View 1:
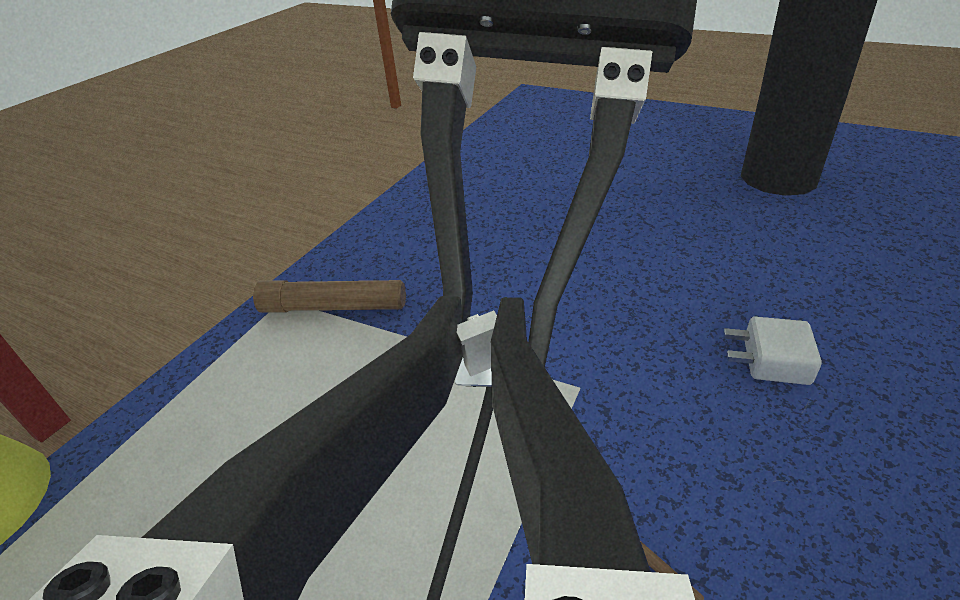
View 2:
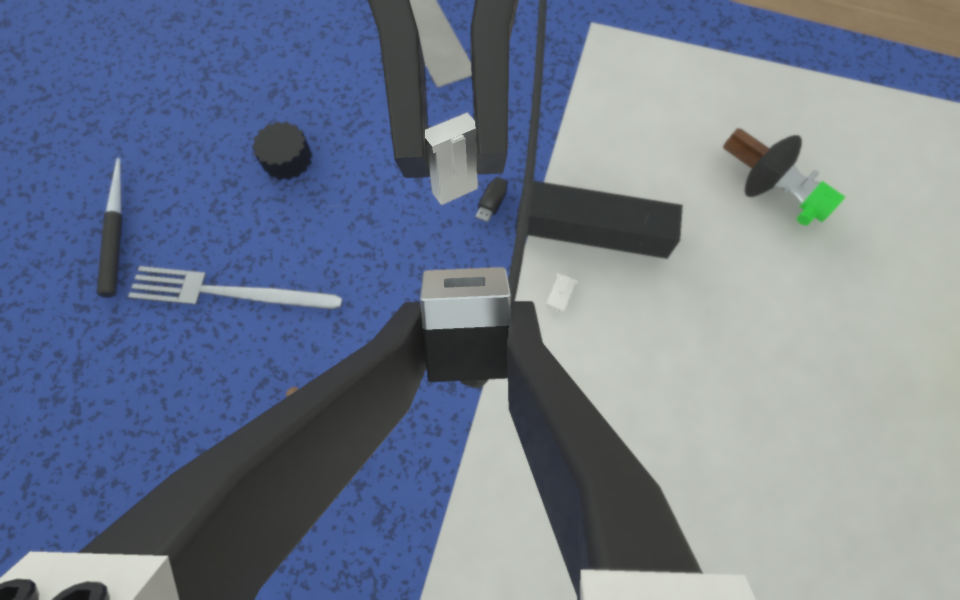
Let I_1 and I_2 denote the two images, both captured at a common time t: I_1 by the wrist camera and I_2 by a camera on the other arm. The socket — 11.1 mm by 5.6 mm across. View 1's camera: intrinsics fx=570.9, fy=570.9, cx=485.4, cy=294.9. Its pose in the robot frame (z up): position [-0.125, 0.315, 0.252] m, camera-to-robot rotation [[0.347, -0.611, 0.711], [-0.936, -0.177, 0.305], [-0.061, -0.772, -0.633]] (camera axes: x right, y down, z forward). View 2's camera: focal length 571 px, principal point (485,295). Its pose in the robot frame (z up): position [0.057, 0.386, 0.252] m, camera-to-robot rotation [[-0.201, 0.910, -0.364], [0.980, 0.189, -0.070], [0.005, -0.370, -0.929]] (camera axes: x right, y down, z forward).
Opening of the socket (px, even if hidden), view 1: (488,360)
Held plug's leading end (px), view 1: (483,364)
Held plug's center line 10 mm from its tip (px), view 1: (480,345)
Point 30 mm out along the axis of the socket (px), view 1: (476,353)
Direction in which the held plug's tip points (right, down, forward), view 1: [0.07, 0.63, 0.77]
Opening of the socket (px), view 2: (464,282)
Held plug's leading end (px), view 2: (455,191)
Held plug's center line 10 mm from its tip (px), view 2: (452,161)
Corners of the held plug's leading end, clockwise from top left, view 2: (431,193), (468,176), (478,189), (441,205)
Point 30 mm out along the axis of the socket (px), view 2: (459,170)
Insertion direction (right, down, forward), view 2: [0.03, 0.88, 0.47]
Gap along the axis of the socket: 24.1 mm
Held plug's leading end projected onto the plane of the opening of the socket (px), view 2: (459,278)
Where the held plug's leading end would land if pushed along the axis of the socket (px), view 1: (491,368)

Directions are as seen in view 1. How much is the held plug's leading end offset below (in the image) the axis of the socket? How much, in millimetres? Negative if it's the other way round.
+2.7

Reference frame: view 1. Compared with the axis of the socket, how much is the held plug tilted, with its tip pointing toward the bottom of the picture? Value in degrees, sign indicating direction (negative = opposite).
+29

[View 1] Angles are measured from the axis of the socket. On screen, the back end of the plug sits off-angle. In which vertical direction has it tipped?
Up

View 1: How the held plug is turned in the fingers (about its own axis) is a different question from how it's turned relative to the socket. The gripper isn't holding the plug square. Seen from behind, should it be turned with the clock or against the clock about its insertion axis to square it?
It should be turned with the clock.

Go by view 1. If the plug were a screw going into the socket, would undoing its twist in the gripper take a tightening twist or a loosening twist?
It would take a tightening twist of 28 degrees.

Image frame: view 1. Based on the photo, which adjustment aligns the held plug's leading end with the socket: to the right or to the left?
Left

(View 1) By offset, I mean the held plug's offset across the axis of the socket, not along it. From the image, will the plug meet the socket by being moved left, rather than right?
Yes

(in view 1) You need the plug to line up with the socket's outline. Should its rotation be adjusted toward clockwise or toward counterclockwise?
It should be adjusted toward clockwise.
